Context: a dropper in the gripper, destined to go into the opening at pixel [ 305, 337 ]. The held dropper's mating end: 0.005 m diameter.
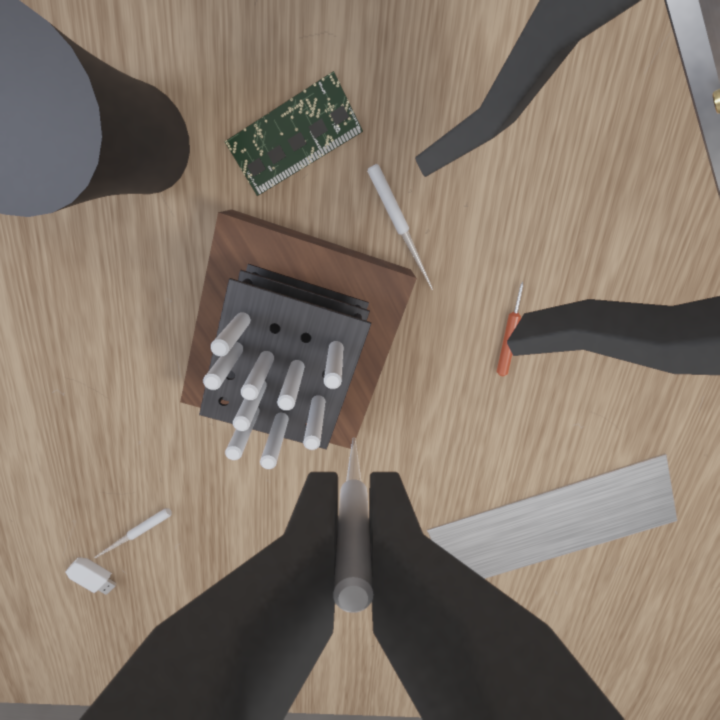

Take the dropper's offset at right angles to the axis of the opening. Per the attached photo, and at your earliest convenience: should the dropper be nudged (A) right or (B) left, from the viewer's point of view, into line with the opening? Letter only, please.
B

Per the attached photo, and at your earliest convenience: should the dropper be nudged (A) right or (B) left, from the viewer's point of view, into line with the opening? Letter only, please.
B

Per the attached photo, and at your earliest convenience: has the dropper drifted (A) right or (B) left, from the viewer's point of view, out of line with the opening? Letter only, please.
A

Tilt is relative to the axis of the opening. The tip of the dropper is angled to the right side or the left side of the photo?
It is angled to the right side.

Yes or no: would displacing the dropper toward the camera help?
Yes

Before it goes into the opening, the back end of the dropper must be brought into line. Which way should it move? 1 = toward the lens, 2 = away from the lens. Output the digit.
2

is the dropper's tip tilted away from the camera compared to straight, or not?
yes

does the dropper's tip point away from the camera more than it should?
yes
